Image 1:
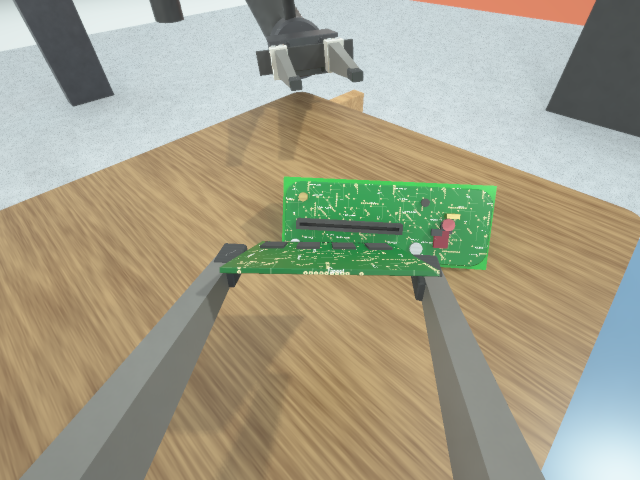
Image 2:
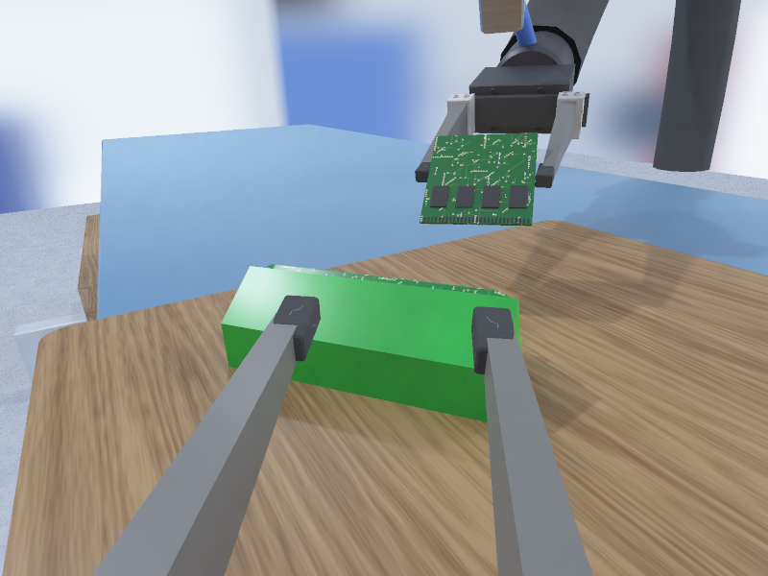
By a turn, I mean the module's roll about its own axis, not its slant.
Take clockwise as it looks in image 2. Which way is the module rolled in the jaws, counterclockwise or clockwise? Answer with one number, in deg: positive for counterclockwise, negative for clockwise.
-2
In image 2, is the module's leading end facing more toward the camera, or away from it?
Toward
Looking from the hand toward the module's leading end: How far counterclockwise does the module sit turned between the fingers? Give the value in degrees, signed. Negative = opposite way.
2
